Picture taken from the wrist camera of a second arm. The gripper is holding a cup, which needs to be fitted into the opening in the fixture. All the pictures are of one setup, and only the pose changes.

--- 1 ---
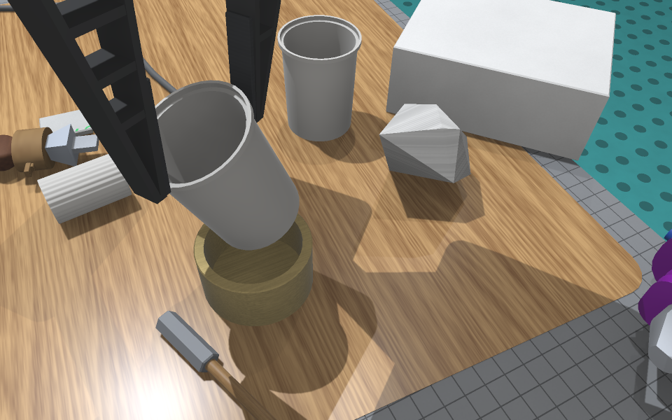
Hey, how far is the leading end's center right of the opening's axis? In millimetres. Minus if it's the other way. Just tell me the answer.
3.0

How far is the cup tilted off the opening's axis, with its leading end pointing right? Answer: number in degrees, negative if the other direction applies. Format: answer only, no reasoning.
20

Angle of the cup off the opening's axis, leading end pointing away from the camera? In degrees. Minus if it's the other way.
9

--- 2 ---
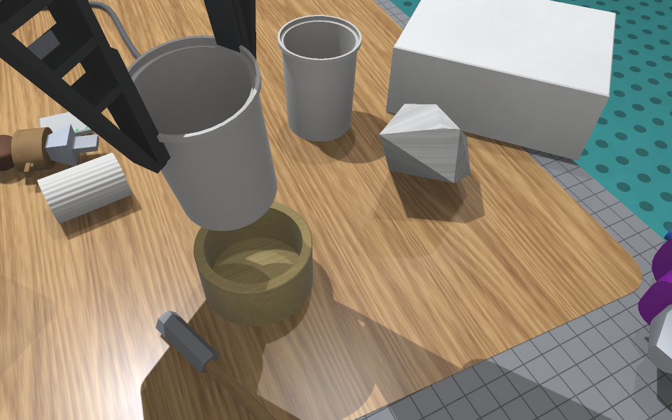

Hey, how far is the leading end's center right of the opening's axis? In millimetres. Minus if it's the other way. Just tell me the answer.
-5.4

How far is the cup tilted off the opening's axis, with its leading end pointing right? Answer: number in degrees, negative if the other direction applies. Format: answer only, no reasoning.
6

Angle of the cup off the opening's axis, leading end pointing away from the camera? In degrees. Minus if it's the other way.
7

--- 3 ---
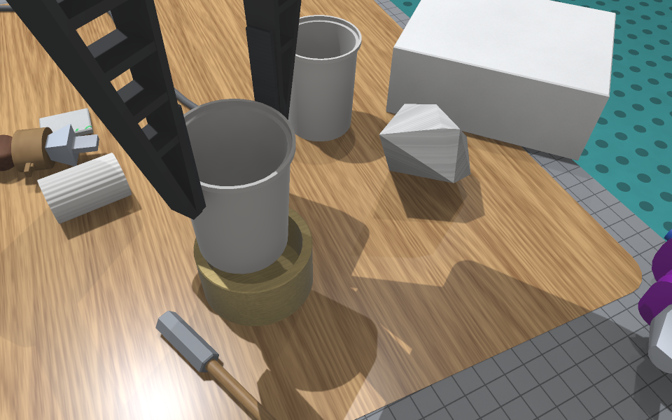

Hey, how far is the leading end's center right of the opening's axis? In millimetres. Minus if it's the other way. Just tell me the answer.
-3.2

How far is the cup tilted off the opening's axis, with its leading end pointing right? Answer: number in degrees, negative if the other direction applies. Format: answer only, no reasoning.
-1

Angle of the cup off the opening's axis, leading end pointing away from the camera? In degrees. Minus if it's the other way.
3
